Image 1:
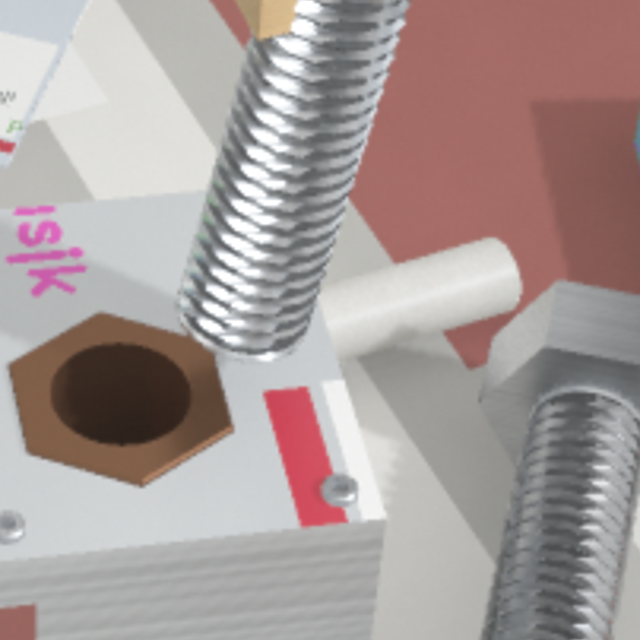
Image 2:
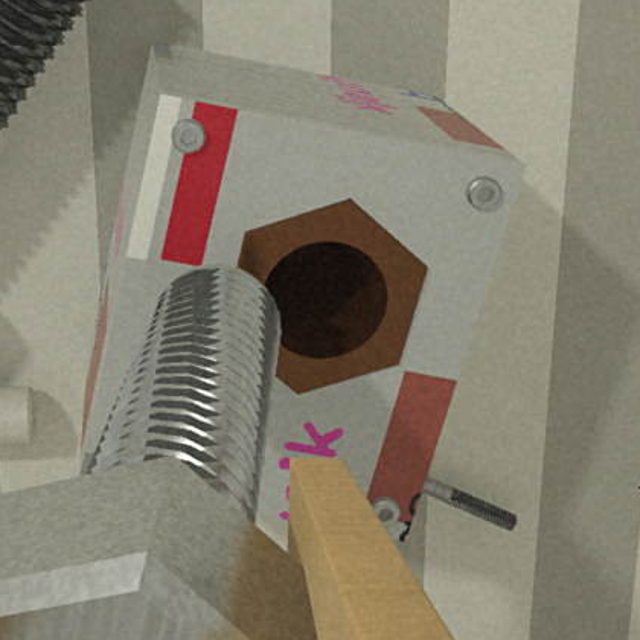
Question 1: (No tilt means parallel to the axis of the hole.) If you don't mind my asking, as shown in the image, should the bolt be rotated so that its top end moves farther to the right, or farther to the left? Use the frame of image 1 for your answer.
Its top end should move 9° farther to the left.
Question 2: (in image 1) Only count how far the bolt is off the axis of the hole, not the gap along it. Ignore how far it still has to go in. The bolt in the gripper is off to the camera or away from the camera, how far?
Away from the camera, 7.3 mm.
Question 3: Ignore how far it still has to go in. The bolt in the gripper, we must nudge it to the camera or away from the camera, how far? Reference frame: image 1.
To the camera, 7.3 mm.
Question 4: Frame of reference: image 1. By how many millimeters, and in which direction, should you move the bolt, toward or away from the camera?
7.3 mm toward the camera
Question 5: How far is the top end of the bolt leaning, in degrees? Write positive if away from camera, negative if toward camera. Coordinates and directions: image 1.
+5°
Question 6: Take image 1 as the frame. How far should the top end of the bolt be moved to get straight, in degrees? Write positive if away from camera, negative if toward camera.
-5°
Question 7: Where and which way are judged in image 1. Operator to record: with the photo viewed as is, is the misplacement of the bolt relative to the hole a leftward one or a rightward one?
Rightward
